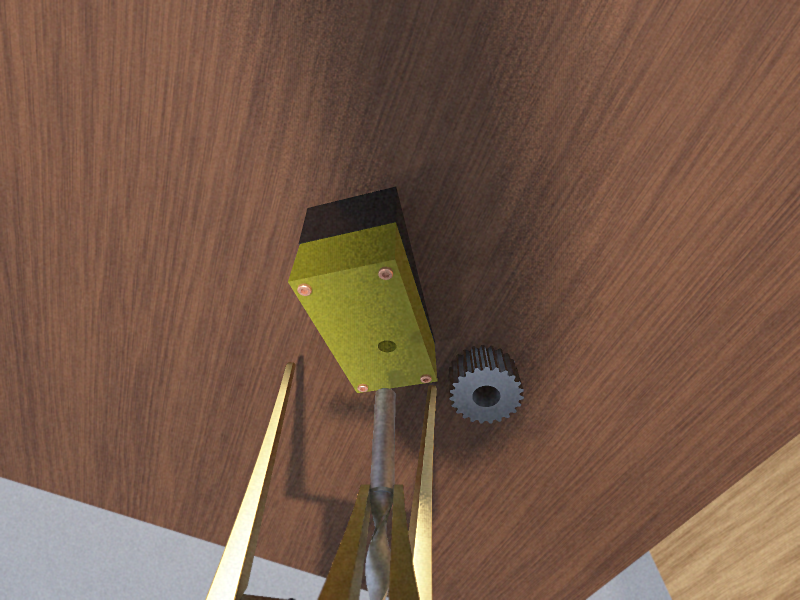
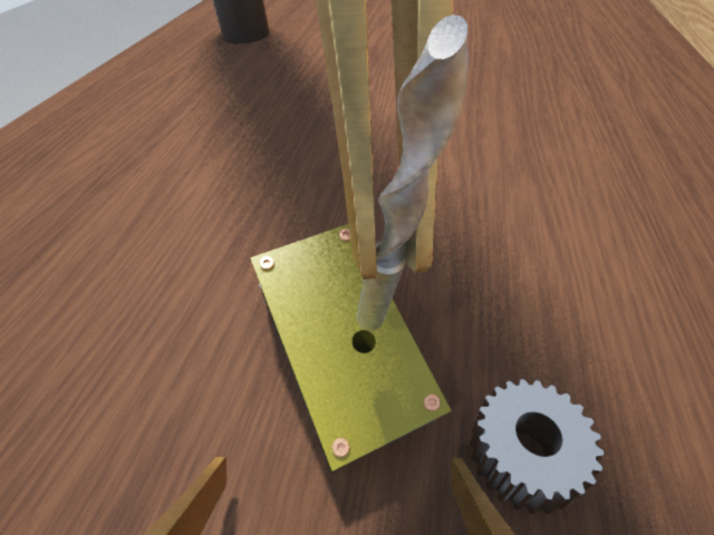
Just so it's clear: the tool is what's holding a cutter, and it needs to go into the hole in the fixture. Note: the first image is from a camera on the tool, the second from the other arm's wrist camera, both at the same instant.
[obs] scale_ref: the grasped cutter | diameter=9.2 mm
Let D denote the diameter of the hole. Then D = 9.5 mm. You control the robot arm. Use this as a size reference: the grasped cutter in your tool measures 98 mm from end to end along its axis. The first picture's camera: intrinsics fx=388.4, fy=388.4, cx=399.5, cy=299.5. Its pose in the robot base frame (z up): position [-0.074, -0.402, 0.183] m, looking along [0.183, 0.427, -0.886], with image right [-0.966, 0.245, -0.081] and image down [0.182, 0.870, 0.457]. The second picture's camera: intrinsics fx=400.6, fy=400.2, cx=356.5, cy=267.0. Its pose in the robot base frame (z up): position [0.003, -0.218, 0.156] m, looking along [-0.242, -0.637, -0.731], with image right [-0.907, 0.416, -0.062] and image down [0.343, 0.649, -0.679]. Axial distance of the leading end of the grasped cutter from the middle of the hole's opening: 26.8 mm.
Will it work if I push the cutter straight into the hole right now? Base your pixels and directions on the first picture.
Yes. It's lined up and straight, so push it straight in.
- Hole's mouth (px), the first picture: (387, 346)
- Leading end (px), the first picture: (385, 392)
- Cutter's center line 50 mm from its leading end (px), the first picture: (381, 511)
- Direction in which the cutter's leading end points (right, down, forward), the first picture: [0.00, -0.70, 0.72]
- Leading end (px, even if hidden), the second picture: (370, 318)
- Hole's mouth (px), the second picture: (363, 341)
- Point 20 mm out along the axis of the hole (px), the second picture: (368, 324)
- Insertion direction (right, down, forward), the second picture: [-0.07, 0.45, 0.89]
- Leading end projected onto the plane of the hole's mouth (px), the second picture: (363, 341)
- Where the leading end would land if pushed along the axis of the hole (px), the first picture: (387, 346)
